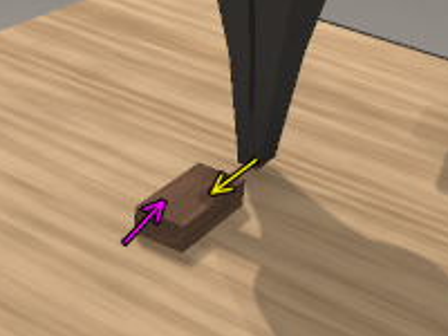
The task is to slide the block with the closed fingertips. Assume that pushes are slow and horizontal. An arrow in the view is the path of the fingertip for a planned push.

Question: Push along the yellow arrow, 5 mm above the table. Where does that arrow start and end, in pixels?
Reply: From (256, 159) to (212, 192)

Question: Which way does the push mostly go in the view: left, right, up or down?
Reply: left

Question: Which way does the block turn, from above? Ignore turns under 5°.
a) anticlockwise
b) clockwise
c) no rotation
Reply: c
